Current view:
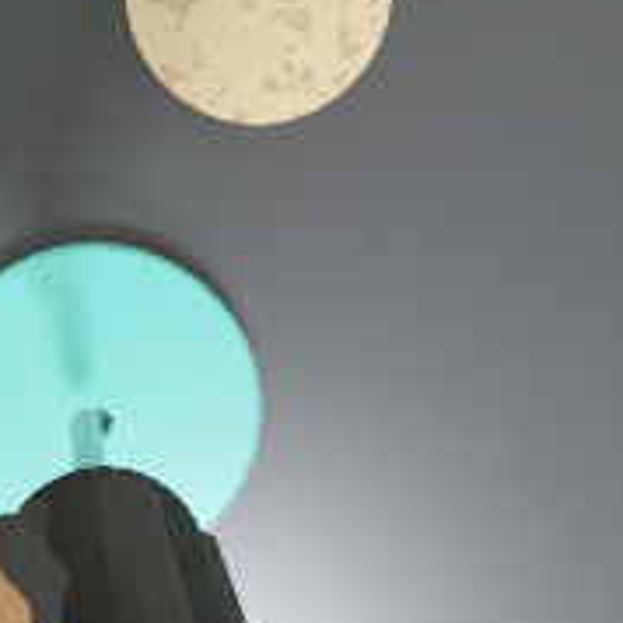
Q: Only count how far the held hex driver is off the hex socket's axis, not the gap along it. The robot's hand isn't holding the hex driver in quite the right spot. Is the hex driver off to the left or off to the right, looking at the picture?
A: It's off to the left.
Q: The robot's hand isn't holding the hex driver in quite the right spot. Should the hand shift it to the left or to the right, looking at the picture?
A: It should shift it to the right.
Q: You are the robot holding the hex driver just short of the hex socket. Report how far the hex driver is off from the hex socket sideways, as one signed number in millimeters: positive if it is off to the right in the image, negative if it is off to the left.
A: -1.7 mm
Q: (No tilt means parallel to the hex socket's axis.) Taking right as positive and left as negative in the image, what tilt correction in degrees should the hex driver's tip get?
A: 2°
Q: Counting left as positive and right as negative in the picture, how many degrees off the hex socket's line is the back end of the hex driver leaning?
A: -2°
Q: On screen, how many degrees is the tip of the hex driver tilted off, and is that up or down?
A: 3°, up
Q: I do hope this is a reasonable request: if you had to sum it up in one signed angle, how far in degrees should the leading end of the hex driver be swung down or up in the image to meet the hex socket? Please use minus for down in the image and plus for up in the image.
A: -3°
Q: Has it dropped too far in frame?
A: No
